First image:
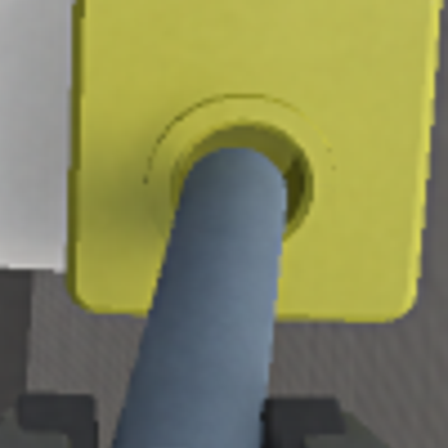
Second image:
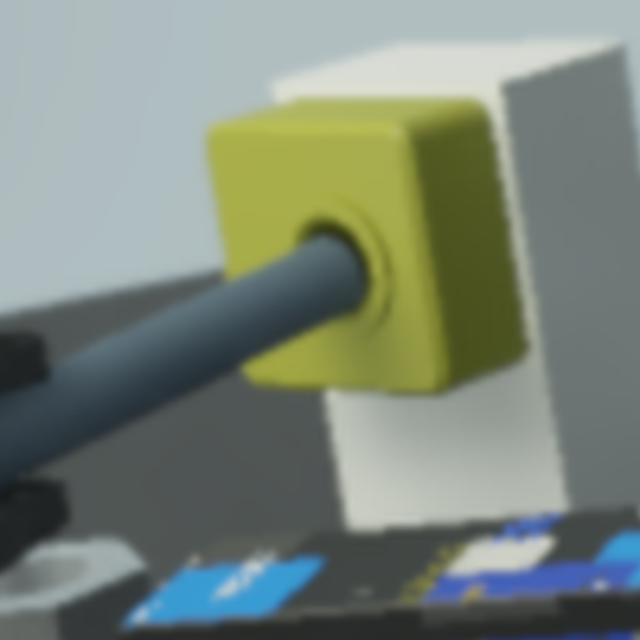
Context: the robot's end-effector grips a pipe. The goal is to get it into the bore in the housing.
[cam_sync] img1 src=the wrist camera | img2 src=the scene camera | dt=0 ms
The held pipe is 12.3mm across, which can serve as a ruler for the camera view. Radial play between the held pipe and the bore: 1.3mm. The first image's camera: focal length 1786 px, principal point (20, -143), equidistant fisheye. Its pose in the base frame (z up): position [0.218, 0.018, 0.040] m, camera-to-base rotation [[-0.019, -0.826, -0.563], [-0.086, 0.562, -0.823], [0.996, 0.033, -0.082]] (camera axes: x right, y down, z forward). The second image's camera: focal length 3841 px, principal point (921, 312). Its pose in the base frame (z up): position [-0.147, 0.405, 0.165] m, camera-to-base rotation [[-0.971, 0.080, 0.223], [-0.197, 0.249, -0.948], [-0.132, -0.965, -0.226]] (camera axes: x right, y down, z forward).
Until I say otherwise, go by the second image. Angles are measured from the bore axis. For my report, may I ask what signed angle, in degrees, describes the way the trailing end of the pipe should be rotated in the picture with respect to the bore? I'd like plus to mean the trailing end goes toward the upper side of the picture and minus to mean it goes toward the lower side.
+5°
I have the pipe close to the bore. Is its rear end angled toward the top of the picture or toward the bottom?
Bottom
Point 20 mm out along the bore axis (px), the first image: (247, 251)
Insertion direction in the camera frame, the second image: [0.59, -0.26, 0.77]
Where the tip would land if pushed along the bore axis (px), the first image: (233, 194)
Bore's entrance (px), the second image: (332, 269)
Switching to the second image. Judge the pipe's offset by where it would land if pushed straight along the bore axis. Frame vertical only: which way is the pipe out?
Toward the bottom
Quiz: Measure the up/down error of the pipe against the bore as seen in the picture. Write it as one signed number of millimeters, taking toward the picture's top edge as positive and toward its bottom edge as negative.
-1.1 mm
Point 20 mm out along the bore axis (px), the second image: (236, 303)
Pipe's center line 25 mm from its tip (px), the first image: (219, 277)
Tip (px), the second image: (333, 276)
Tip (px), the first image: (234, 196)
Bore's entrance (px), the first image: (241, 188)
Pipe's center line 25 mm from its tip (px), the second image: (216, 333)
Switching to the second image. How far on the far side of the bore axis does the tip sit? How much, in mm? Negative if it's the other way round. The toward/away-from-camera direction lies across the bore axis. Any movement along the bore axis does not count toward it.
-0.5
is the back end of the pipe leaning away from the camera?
yes
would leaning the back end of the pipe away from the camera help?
no
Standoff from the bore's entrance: 0.7 mm
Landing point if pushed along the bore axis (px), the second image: (337, 275)
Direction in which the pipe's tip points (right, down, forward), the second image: [0.58, -0.34, 0.74]
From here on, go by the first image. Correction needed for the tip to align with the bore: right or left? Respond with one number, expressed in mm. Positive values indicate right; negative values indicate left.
1.0
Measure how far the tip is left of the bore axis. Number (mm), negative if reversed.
1.0
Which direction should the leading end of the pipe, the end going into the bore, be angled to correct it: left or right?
left
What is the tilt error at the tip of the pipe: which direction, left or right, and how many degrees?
Right, 5°
